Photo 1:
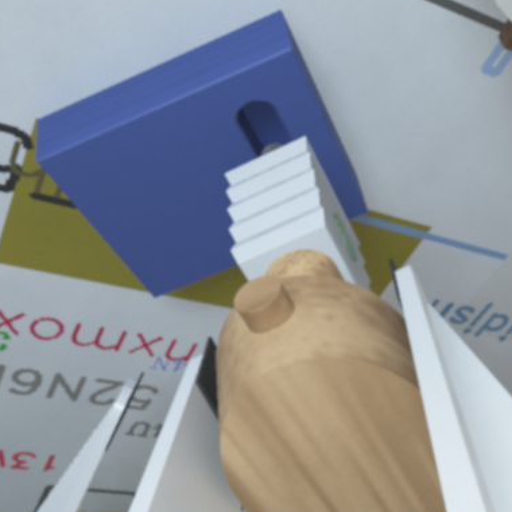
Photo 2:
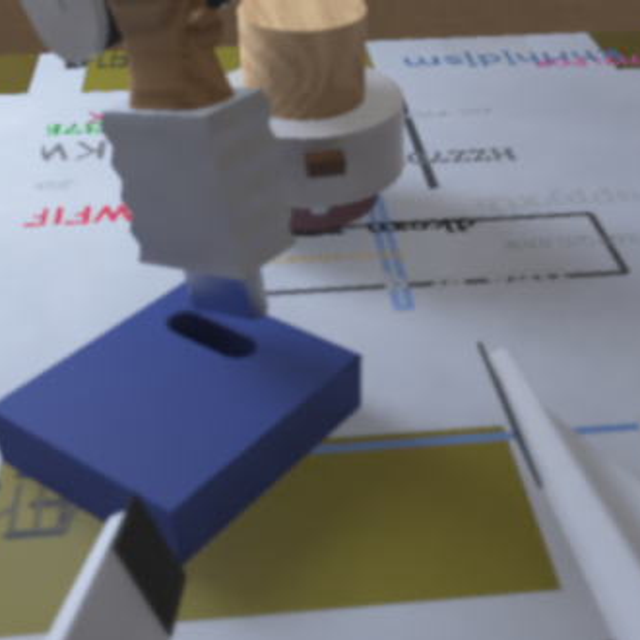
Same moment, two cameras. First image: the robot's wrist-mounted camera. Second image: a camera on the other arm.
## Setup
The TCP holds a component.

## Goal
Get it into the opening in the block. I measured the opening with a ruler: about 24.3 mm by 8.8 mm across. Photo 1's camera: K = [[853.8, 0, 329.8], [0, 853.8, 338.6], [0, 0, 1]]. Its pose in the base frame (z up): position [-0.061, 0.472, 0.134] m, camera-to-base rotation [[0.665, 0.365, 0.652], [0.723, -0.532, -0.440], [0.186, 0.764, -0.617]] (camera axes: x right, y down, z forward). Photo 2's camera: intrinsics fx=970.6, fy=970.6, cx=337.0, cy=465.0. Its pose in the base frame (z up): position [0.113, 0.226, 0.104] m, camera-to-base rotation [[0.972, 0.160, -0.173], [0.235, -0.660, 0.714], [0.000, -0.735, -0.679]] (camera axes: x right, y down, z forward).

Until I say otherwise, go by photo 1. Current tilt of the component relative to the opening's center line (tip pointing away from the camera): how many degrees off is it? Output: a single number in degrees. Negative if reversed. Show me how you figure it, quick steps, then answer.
Tip at [289, 180]
50 mm back along its center line: [315, 313]
If it were straight, that would be at [329, 347]
The difference has a component of 32.4 px nearer to the camera
At about 3.29 px/mm, that's 32.4 / 3.29 = 9.8 mm
Its tail end leans asin(9.8 / 50) = 11° that way, so its tip points further from the camera
Final answer: 11

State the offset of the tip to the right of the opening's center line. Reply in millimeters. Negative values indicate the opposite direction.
2.2

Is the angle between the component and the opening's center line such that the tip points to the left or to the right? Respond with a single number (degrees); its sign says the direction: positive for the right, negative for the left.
1

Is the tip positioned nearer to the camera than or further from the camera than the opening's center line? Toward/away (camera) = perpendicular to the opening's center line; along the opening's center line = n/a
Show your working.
Photo 1: tip at [289, 180], opening at [270, 144]
Photo 2: tip at [230, 308], opening at [212, 333]
Let g be the gap along the axis, d the offset away from photo 1's camera, and s the offset to the right in photo 1
s ≈ 2.2 mm
In photo 1 it looks 8.8 mm out along the axis: 0.62 g + 0.78 d - 0.01 s = 8.8
In photo 2 it looks 5.0 mm out along the axis: 0.82 g - 0.48 d + 0.31 s = 5.0
Solving: g = 8.1 mm, d = 4.9 mm
Final answer: further
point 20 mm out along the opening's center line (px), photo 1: [284, 201]
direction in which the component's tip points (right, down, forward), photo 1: [-0.13, -0.64, 0.76]
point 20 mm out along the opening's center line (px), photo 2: [204, 256]
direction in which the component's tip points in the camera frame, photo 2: [0.15, 0.81, 0.57]
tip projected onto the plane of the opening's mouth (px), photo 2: [232, 338]
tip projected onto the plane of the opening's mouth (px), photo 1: [283, 157]

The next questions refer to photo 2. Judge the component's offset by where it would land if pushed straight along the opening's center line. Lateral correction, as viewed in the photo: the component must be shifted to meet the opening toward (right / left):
Left
